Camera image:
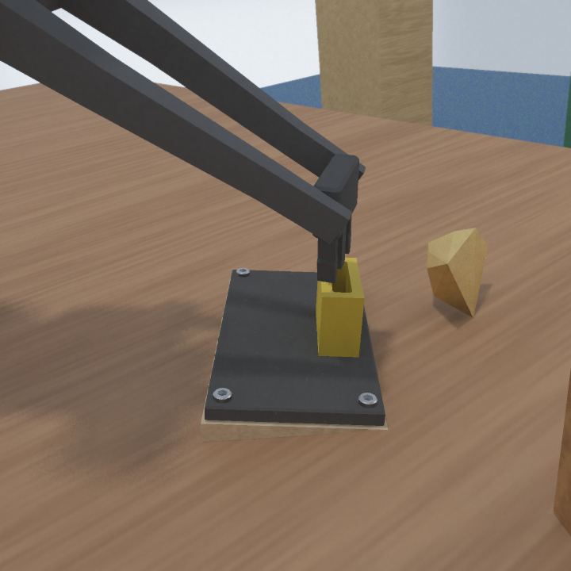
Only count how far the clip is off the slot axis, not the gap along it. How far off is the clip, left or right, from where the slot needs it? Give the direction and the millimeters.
2.6 mm left
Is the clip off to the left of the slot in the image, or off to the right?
It's off to the left.
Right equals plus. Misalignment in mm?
-2.6 mm
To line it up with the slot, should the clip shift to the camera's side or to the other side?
the other side
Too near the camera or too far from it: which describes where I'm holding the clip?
Too near the camera.
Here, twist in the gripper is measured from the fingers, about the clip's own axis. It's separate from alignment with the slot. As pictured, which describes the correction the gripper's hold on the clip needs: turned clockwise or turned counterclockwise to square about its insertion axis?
It needs to be turned counterclockwise.
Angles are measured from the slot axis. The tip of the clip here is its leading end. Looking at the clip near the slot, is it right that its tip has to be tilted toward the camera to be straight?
Yes
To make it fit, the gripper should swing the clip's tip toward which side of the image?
Left
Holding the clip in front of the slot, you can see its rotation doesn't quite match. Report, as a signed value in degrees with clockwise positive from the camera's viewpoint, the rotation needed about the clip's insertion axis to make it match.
-17 degrees
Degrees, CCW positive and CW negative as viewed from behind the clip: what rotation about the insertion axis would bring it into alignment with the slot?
17°
